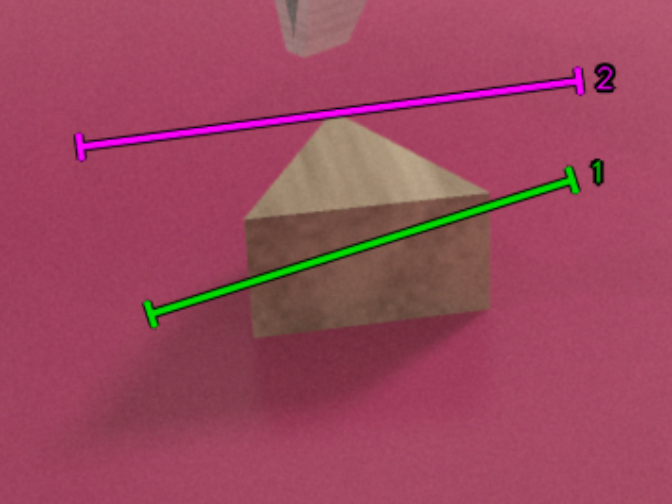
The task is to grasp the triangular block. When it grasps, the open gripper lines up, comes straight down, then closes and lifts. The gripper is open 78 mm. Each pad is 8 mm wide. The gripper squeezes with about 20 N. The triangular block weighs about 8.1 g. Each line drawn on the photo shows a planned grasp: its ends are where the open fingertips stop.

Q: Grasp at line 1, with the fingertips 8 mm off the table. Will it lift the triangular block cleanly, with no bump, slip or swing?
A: Yes.
